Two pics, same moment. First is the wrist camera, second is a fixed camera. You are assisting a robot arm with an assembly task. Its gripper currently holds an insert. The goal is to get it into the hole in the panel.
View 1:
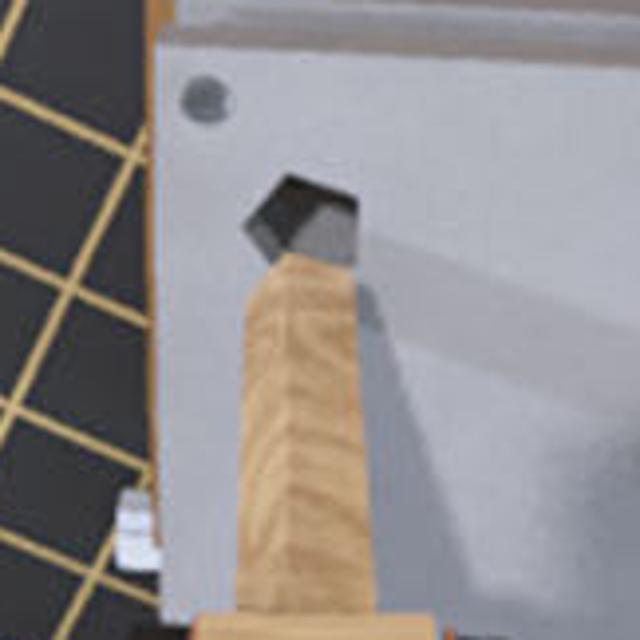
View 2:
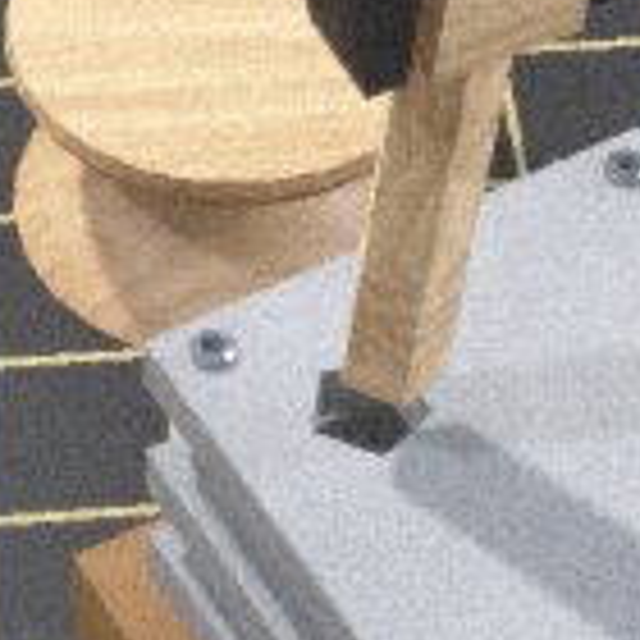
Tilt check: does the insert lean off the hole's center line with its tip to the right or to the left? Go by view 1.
left
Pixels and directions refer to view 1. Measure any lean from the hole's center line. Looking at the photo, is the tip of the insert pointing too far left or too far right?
It's pointing too far left.
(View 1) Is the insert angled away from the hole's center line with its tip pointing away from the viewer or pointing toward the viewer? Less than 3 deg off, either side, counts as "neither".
toward
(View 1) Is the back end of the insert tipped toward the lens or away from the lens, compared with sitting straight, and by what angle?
Away from the lens, 4°
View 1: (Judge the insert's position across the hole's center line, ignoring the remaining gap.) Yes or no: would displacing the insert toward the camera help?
Yes
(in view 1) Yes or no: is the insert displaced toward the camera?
No
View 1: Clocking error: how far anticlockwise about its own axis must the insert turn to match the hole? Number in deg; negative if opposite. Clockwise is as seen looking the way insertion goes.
0
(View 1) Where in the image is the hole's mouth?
(305,229)
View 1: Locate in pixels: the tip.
(303,296)
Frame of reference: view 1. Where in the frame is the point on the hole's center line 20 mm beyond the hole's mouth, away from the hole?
(296,316)
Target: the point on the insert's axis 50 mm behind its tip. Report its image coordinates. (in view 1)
(311,633)
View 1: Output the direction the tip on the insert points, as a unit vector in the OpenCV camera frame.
[-0.03, -0.46, 0.89]
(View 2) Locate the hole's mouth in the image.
(368,405)
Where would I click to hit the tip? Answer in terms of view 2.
(388,366)
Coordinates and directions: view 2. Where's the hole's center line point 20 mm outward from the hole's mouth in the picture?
(373,281)
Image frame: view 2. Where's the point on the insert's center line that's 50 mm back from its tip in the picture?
(450,45)
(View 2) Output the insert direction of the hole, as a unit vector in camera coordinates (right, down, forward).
[-0.02, 0.76, 0.65]
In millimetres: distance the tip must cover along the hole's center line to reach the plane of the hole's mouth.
10 mm
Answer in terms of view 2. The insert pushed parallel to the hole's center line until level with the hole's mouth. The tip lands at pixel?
(386,425)
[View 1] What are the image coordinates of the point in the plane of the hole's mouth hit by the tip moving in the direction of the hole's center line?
(307,256)
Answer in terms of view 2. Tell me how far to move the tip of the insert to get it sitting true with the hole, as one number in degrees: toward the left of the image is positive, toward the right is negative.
-5°
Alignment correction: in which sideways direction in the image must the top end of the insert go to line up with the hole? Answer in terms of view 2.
Left
